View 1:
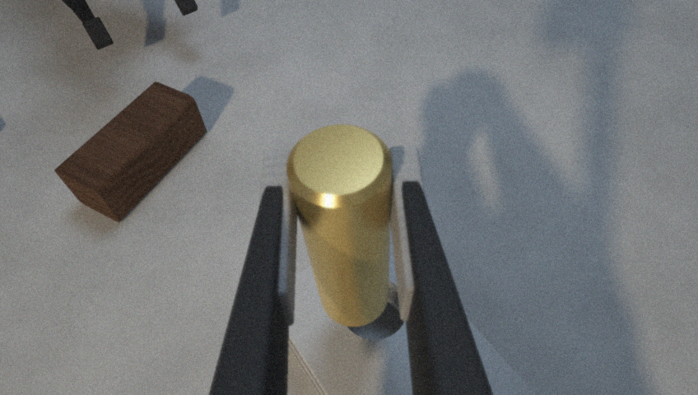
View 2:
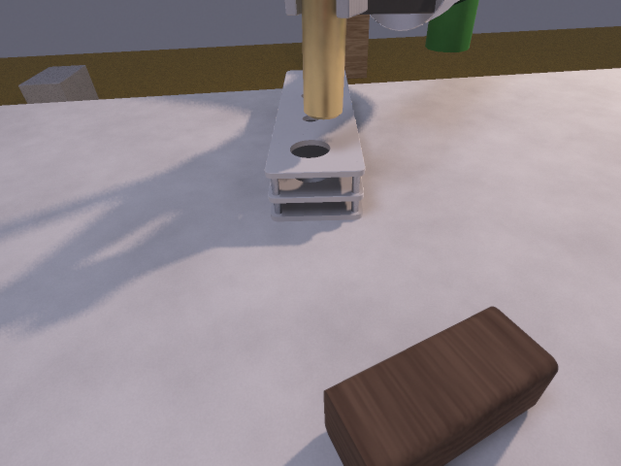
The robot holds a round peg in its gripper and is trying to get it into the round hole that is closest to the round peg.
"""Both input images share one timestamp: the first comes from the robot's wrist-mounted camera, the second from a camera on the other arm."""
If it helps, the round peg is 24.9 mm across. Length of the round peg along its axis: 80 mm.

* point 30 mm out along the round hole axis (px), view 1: [374, 273]
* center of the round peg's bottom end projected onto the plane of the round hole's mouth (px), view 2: [323, 147]
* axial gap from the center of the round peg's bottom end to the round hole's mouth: 23.9 mm
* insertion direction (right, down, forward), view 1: [0.02, 0.59, 0.81]
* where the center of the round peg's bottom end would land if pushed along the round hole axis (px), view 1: [355, 320]
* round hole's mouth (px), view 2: [310, 148]
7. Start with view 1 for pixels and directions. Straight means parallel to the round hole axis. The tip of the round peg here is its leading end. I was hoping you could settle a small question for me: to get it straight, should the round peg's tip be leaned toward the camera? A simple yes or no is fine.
Yes
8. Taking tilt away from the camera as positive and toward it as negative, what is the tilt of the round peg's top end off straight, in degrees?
-1.5°
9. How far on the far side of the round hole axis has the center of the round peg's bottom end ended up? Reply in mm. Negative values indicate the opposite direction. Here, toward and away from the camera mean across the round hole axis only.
-5.7
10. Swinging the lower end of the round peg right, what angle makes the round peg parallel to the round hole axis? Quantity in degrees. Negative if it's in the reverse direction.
-1.5
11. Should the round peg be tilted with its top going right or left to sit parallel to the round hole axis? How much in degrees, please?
1.5° right
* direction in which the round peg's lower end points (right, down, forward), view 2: [-0.01, 0.78, 0.62]
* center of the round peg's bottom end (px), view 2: [323, 113]
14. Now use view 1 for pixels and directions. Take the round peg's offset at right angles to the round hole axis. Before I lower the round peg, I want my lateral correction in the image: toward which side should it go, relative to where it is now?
The right.
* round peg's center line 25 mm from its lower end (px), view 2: [323, 72]
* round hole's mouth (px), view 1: [373, 307]
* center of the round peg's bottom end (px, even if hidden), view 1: [354, 295]
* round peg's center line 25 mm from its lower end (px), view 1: [351, 264]
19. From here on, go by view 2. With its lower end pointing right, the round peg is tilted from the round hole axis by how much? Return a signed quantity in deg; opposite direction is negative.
-2.1
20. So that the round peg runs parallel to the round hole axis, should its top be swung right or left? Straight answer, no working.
left
